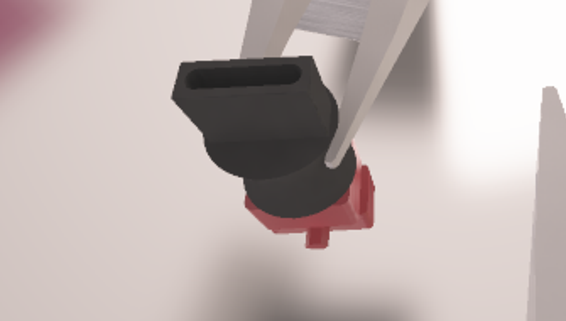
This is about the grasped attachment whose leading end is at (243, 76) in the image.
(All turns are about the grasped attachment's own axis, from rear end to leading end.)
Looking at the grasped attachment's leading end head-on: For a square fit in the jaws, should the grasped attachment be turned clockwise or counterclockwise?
clockwise
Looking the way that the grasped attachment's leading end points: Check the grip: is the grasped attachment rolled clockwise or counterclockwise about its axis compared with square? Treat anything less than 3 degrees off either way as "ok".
clockwise
